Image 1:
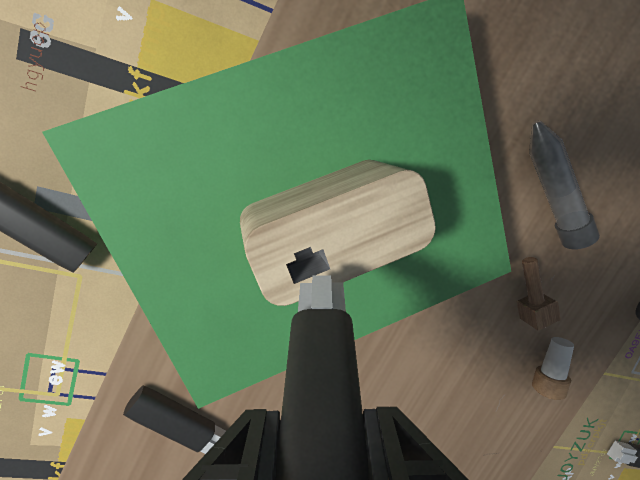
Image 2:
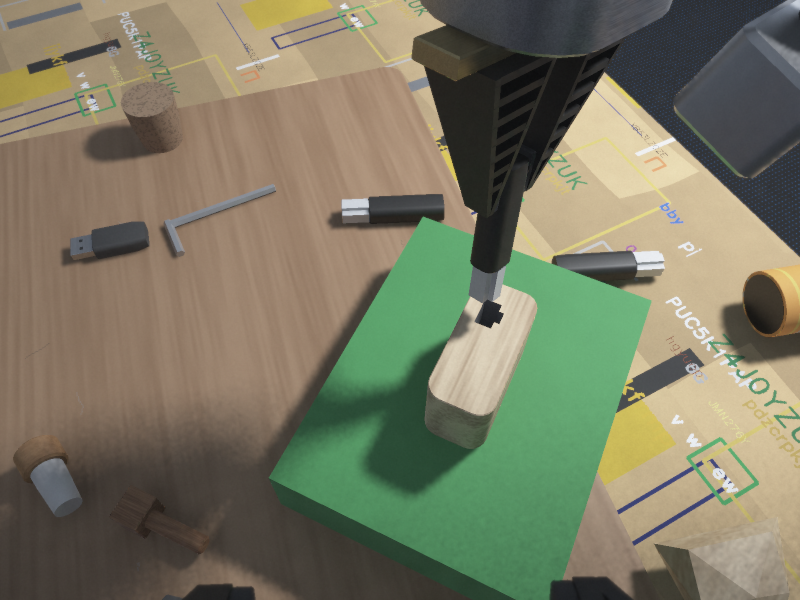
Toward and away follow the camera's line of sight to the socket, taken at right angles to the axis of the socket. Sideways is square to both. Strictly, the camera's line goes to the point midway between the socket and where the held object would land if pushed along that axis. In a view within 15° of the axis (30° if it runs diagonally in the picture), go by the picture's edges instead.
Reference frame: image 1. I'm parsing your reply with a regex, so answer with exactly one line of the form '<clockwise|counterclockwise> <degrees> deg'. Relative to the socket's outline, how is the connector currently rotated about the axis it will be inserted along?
clockwise 17 deg

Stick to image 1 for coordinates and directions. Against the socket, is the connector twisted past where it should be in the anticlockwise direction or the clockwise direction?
clockwise

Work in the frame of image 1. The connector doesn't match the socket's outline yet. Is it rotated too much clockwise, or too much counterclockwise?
It's rotated too much clockwise.

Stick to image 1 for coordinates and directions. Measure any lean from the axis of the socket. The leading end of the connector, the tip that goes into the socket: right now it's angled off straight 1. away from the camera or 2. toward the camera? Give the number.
2

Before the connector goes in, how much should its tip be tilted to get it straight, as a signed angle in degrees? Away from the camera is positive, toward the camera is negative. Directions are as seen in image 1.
+2°

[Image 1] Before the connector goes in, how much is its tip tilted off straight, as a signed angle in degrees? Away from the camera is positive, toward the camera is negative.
-2°

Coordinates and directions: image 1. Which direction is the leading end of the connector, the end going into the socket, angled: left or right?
right

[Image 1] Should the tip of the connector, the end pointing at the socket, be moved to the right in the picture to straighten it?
No

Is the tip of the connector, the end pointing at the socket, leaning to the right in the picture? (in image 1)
Yes

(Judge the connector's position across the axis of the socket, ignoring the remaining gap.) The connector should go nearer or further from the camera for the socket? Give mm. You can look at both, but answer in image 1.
Nearer, 3 mm.

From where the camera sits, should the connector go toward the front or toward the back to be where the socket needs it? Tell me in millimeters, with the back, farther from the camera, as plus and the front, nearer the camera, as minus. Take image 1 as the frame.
-3 mm

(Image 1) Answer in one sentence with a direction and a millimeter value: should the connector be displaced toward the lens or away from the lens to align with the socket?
It should be displaced 3 mm toward the lens.
